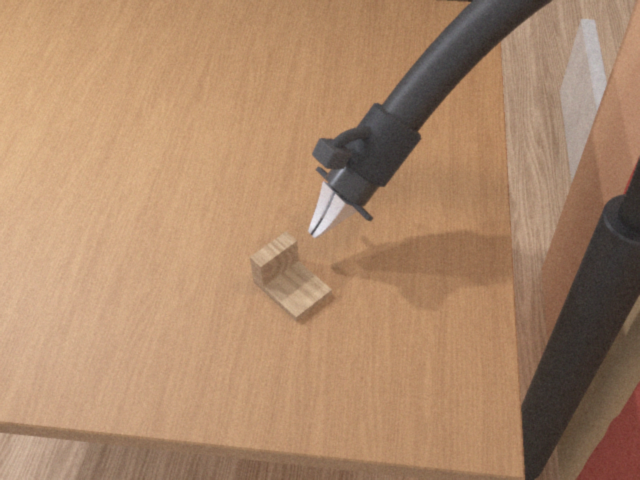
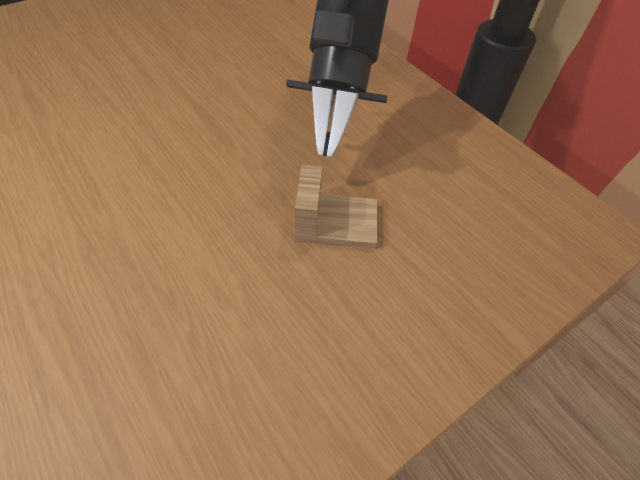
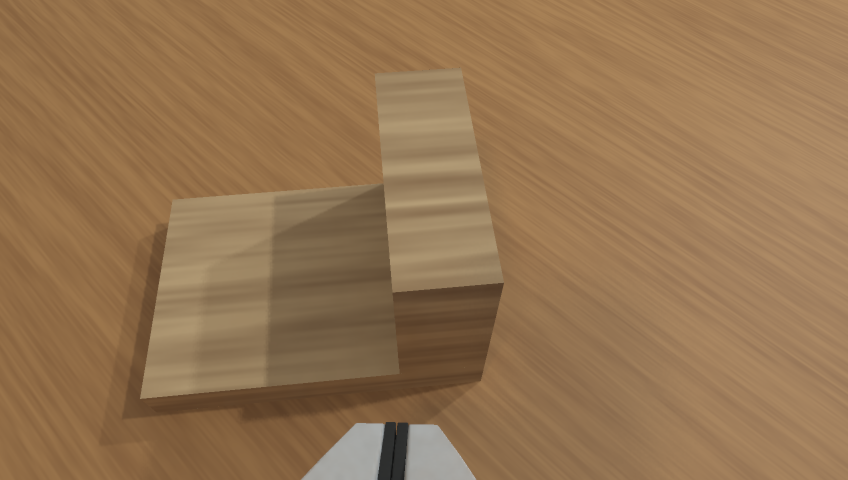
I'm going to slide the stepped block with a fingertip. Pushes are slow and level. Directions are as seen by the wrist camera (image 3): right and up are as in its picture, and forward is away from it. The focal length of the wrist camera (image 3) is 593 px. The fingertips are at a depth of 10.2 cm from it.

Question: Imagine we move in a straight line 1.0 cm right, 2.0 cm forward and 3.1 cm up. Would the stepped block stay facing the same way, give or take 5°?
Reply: No

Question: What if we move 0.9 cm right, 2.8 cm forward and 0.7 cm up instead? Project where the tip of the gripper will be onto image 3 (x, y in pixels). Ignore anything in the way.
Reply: (444, 361)

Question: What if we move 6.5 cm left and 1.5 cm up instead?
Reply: (15, 347)
